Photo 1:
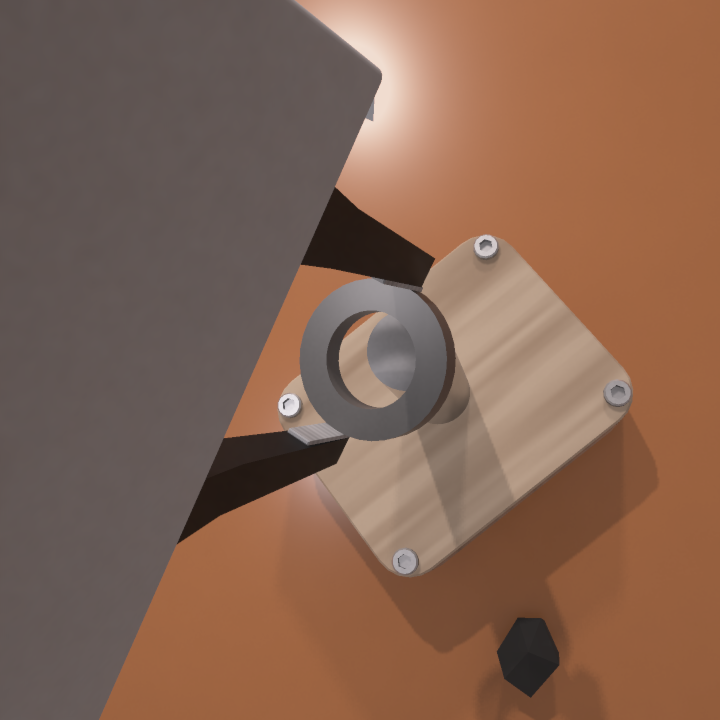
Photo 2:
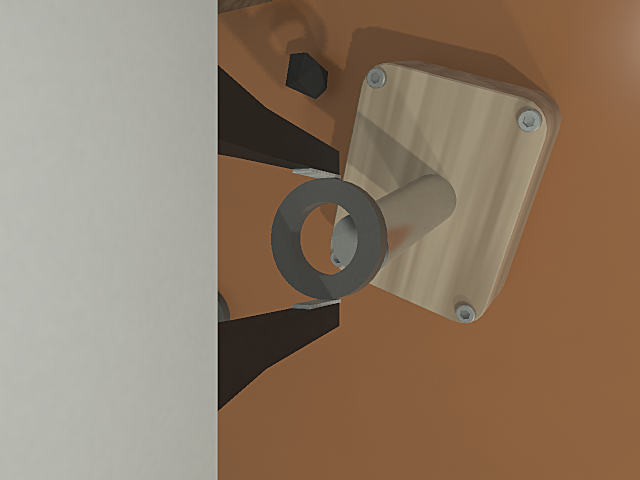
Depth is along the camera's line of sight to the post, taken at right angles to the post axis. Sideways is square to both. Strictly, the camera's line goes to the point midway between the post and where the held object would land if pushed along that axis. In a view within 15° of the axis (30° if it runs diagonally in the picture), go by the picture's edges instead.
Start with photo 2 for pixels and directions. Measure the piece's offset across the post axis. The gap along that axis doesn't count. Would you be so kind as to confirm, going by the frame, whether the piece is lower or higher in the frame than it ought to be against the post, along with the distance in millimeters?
Higher, 5 mm

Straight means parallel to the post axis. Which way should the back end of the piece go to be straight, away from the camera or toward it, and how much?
Away from the camera, 14 degrees.

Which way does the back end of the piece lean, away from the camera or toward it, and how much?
Toward the camera, 14 degrees.

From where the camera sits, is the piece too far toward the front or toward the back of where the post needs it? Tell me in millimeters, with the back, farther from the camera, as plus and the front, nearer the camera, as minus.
-3 mm

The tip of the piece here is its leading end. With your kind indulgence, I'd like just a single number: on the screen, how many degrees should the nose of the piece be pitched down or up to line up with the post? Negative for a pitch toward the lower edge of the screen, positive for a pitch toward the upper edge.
+12°

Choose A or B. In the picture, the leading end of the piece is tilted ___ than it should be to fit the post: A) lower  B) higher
A
